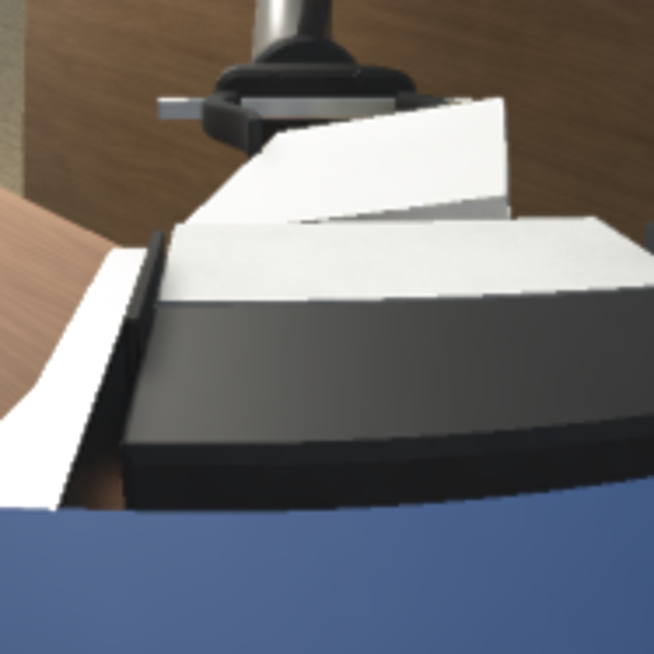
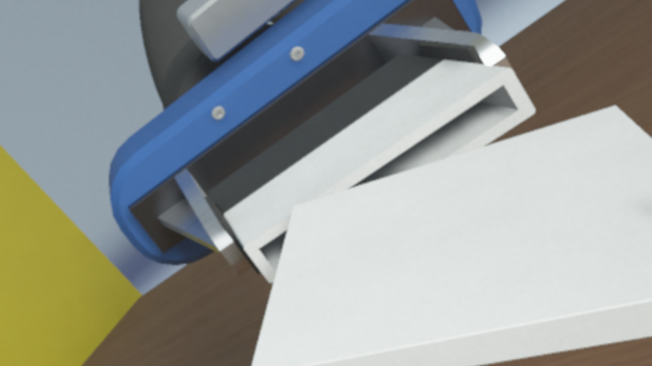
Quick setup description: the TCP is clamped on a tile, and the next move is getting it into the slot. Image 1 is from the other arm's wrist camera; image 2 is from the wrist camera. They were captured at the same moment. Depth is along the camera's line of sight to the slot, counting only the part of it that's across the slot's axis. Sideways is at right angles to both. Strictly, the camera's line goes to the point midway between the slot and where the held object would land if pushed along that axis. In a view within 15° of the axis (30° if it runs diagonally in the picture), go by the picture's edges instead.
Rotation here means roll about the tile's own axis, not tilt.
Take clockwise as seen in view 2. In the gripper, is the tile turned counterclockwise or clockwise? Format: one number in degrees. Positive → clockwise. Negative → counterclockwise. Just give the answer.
14
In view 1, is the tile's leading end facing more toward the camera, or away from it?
toward
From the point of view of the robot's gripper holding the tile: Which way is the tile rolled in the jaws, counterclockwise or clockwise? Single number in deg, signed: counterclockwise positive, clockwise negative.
-14
